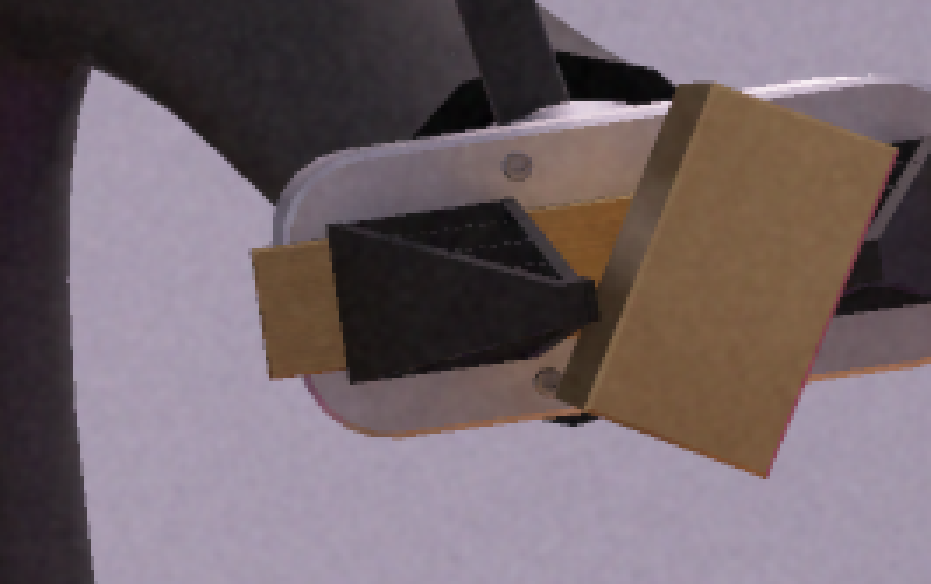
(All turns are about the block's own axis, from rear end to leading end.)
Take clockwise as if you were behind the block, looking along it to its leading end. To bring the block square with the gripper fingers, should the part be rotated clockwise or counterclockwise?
clockwise

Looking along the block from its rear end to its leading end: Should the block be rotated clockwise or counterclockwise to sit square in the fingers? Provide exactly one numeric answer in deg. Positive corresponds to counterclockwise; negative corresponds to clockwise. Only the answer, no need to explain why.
-29

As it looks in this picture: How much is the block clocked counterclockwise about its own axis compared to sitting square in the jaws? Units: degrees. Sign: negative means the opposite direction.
-29
